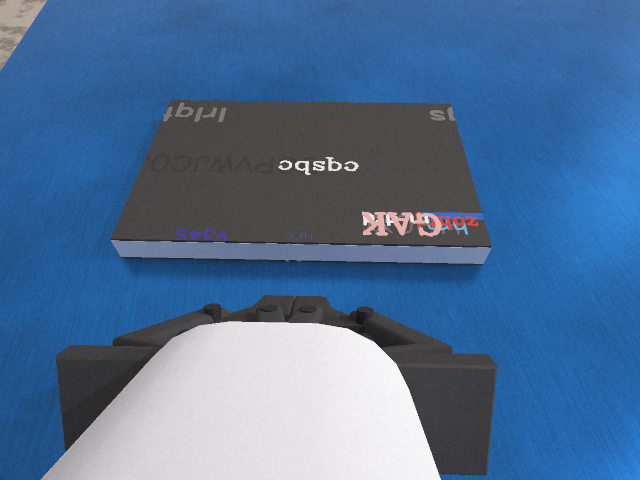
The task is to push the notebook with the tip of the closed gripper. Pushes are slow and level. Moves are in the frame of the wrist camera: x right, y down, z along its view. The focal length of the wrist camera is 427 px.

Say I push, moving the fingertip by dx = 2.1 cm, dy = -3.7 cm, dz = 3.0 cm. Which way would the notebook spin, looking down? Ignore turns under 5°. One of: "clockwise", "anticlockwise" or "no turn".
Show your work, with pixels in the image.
The push goes from [294, 322] to [353, 210].
In the image, it goes mostly up.
The center of mass is at [305, 171].
The push's line passes right of the center of mass.
Pushing up, right of the center of mass, turns it counterclockwise.
Answer: anticlockwise

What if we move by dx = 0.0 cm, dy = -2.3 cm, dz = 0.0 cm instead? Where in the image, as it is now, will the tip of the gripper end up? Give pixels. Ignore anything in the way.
[294, 249]
